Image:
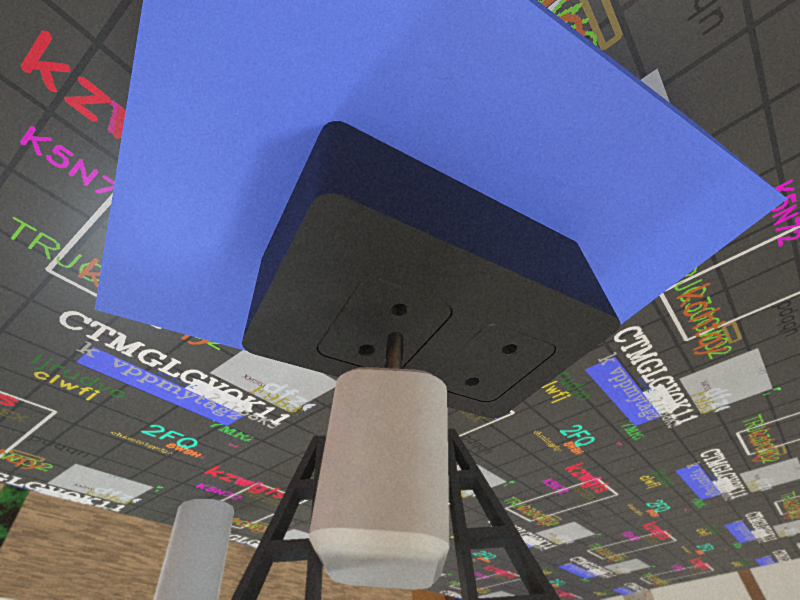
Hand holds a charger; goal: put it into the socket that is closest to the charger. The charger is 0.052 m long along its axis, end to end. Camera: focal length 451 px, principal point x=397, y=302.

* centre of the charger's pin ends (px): x=396, y=357
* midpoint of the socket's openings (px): x=382, y=331
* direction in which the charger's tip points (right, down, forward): [0.06, -0.73, 0.68]
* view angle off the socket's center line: 49°
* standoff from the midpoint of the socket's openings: 7.2 mm
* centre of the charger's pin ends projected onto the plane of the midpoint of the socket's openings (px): x=394, y=337
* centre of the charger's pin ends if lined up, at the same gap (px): x=383, y=351
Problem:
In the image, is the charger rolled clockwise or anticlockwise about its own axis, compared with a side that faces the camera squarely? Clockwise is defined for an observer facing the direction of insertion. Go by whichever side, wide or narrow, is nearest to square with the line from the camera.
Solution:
anticlockwise
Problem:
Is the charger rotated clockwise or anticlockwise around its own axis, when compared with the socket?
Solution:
anticlockwise
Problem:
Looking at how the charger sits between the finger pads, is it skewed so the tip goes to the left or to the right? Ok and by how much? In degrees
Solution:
right, 7°
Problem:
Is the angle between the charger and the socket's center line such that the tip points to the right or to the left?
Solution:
right
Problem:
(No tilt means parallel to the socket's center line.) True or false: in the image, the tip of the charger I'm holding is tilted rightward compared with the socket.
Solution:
True
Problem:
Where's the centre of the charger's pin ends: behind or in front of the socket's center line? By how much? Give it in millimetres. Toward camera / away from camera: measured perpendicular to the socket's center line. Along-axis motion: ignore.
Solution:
behind, 2.9 mm
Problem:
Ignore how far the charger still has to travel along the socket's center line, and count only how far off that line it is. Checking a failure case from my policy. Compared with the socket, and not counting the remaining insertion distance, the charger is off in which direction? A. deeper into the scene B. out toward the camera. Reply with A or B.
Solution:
A
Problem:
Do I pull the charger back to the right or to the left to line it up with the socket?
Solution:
left
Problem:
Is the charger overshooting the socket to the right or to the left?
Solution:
right
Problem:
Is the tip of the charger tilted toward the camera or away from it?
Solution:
toward
